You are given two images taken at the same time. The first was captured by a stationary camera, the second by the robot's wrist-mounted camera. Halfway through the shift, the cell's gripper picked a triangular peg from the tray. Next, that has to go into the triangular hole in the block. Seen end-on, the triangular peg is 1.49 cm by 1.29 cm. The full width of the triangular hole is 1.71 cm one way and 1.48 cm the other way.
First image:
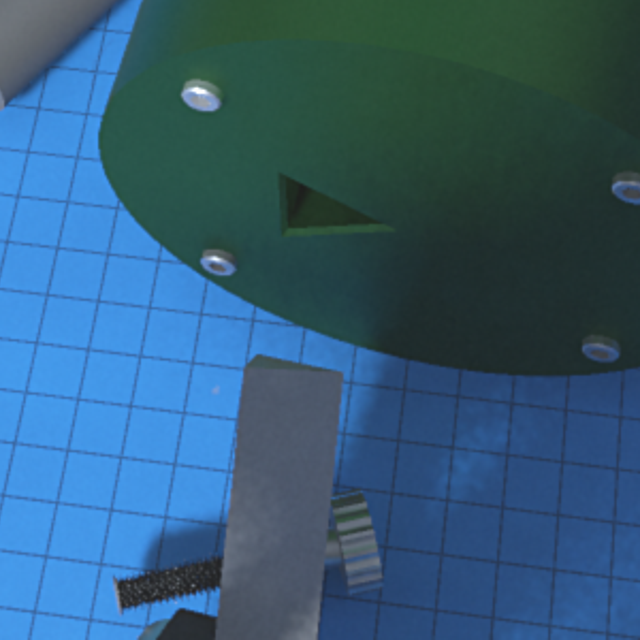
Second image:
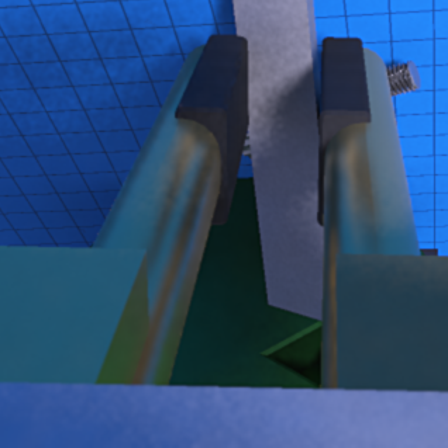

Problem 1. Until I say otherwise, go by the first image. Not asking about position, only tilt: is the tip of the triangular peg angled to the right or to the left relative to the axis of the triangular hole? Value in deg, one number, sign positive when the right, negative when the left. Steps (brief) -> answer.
Tip at (281, 364)
30 mm back along its center line: (258, 587)
If it were straight, that would be at (224, 575)
The difference has a component of 37.0 px to the right
At about 7.57 px/mm, that's 37.0 / 7.57 = 4.9 mm
Its tail end leans asin(4.9 / 30) = 9° that way, so its tip points to the left
=> -9

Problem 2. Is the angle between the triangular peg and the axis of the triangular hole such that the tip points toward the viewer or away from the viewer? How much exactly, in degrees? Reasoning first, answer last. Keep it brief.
If it were straight, the triangular peg would be seen about 67° from end-on
It's seen about 98° from end-on
Its tail end leans 98 - 67 = 31° away from the viewer, so its tip points toward the viewer
=> Toward, 31°

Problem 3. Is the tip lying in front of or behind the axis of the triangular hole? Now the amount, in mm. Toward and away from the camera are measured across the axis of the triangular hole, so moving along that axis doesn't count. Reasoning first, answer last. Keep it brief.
The first image: tip at (281, 364), triangular hole at (318, 213)
The second image: tip at (314, 302), triangular hole at (315, 354)
Let g be the gap along the axis, d the offset away from the first image's camera, and s the offset to the right in the first image
s ≈ 0.5 mm
In the first image it looks 21.0 mm out along the axis: 0.9 g + 0.44 d = 21.0
In the second image it looks 9.3 mm out along the axis: 0.37 g + 0.92 d + 0.11 s = 9.3
Solving: g = 22.9 mm, d = 0.8 mm
=> Behind, 0.8 mm

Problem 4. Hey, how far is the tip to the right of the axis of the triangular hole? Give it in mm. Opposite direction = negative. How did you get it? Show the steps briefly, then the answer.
Tip at (281, 364), triangular hole at (318, 213)
Gap along the axis ≈ 23.0 mm
Pushed straight in, it lands at (321, 217)
Its miss has a component of 3.7 px to the right
Scale that way ≈ 7.05 px/mm
Offset = 3.7 / 7.05 = 0.5 mm
=> 0.5
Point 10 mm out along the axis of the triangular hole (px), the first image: (301, 276)
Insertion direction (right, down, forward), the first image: [0.25, -0.78, 0.57]
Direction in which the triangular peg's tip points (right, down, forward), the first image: [0.11, -0.99, 0.09]
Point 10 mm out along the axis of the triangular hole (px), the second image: (315, 334)
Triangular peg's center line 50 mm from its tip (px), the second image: (289, 51)
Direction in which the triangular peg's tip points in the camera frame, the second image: [0.08, 0.95, 0.31]
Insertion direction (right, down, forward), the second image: [-0.02, 0.64, 0.76]
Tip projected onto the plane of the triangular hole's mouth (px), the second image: (313, 349)

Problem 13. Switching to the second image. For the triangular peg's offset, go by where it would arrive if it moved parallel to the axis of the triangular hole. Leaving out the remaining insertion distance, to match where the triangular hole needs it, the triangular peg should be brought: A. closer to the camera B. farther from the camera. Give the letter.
A

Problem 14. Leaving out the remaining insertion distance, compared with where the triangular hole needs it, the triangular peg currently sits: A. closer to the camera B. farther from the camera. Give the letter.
B
